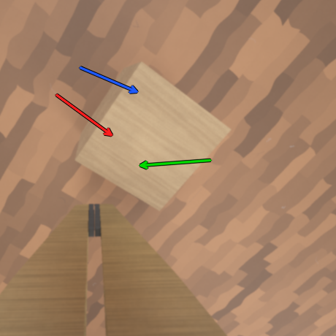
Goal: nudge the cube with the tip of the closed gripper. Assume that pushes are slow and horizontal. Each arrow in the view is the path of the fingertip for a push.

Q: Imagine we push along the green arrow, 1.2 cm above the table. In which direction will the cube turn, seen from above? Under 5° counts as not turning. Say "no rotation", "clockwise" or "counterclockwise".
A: clockwise
